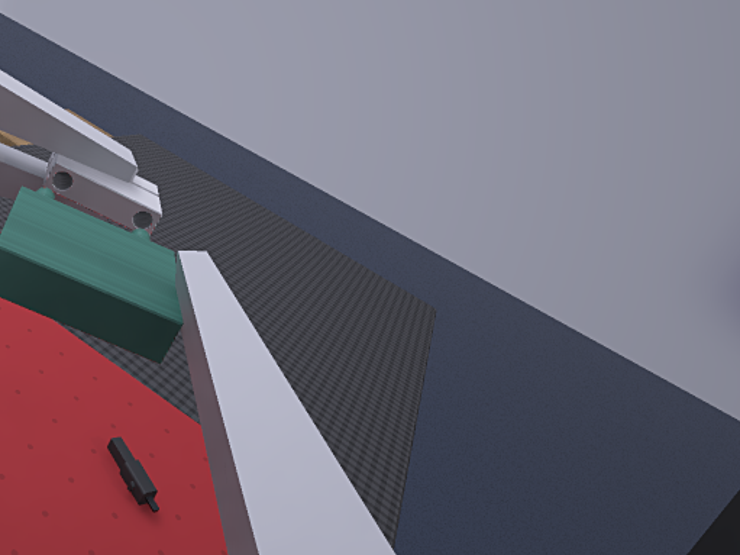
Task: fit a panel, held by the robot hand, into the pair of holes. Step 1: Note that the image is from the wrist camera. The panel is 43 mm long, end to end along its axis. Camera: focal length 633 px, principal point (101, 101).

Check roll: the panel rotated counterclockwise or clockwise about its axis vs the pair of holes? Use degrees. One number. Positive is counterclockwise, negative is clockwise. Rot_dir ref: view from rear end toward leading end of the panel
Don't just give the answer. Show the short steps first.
Across its leading end, its midline runs from (36, 192) to (148, 240)
Matched to the pair of holes, that would run from (37, 188) to (146, 243)
So it's rolled about 4° counterclockwise
So: 4
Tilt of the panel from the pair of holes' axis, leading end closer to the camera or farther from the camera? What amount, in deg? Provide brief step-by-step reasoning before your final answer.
If it were straight, the panel would be seen about 26° from end-on
It's seen about 25° from end-on
Its rear end leans 26 - 25 = 1° closer to the camera, so its leading end points farther from the camera
So: 1° farther
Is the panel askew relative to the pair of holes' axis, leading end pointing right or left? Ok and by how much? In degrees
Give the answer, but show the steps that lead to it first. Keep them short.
Leading end at (92, 216)
30 mm back along its center line: (84, 274)
If it were straight, that would be at (89, 276)
The difference has a component of 4.9 px left
At about 4.45 px/mm, that's 4.9 / 4.45 = 1.1 mm
Its rear end leans asin(1.1 / 30) = 2° that way, so its leading end points right
So: 2° right
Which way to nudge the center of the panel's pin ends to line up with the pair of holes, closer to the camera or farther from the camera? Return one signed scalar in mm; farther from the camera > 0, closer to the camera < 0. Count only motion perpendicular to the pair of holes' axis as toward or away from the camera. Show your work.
Leading end at (92, 216), pair of holes at (102, 200)
Gap along the axis ≈ 23.2 mm
Pushed straight in, it lands at (94, 182)
Its miss has a component of 18.2 px closer to the camera
Scale that way ≈ 3.01 px/mm
Offset = 18.2 / 3.01 = 6.0 mm
So: 6.0
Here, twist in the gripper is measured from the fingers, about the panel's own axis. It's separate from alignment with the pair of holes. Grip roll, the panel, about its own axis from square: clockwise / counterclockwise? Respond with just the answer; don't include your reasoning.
Clockwise
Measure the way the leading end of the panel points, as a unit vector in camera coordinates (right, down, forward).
[0.05, -0.26, 0.97]
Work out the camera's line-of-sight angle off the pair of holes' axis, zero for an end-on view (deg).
25
